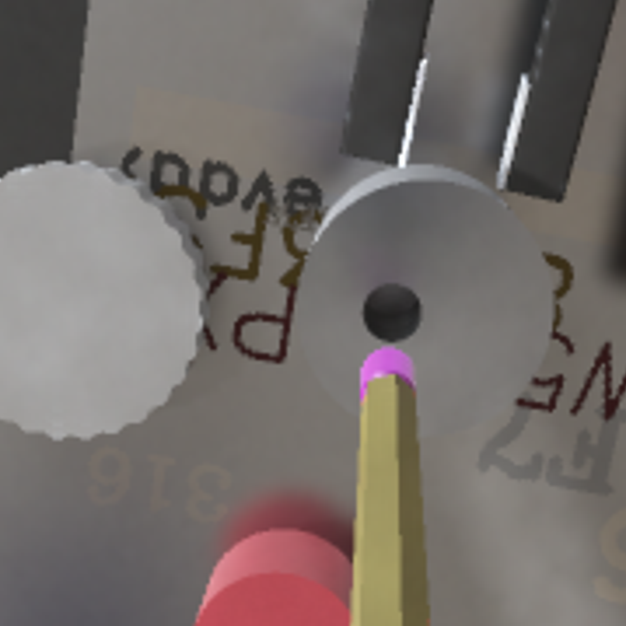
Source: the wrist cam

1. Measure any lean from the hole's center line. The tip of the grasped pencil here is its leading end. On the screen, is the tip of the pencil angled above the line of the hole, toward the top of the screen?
Yes

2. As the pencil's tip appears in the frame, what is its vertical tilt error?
Tip tilted up

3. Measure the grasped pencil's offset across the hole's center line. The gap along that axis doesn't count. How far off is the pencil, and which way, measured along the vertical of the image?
2.6 mm toward the bottom

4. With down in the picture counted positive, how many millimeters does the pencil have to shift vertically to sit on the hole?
-2.6 mm

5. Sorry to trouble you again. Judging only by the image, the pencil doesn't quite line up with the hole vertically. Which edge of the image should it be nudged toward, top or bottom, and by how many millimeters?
Top, 2.6 mm
